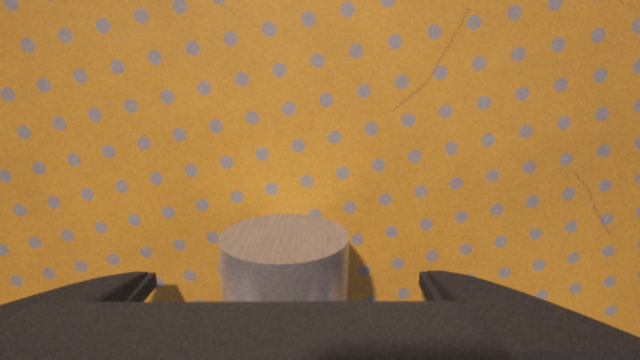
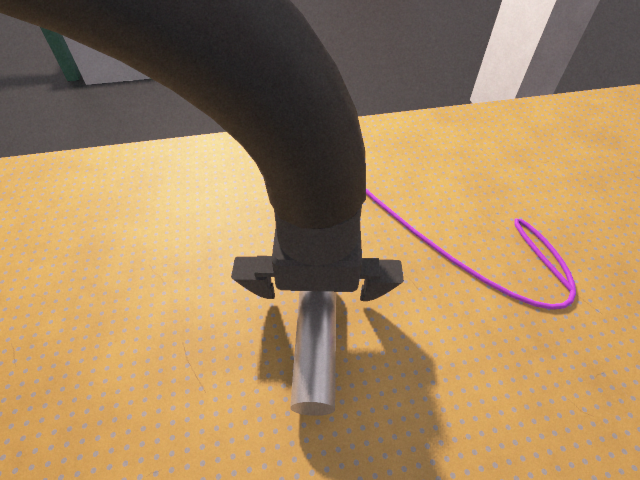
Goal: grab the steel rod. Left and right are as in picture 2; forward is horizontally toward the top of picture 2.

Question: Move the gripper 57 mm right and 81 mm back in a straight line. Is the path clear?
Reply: No.
